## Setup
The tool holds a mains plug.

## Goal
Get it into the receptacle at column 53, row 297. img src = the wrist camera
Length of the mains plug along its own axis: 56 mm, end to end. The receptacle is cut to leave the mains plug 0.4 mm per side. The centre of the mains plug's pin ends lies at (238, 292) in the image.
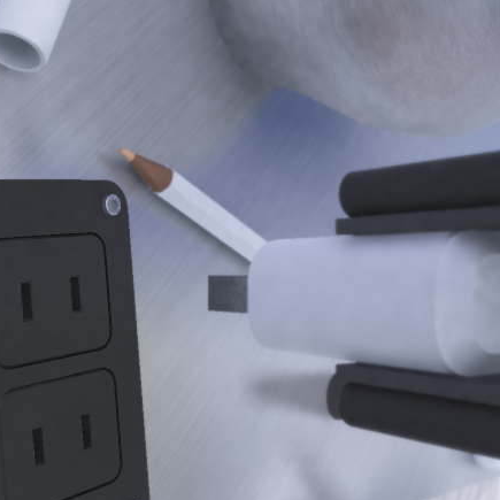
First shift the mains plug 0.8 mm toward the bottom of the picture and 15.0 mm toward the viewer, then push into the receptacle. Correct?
No. Tilt the mains plug's tail end 14 deg away from the viewer, pivoting on its tip. Turn it 5 deg anticlockwise, as seen from its tail end. Then make that move, and slide it straight in.
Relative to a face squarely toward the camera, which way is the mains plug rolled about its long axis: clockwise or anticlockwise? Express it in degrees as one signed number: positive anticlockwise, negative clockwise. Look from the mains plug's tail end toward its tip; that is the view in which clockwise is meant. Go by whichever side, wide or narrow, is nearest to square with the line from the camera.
2
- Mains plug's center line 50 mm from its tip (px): (486, 301)
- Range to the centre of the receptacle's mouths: 15.6 cm
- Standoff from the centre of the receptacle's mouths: 34.6 mm
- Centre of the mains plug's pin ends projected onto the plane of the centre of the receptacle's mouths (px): (107, 293)
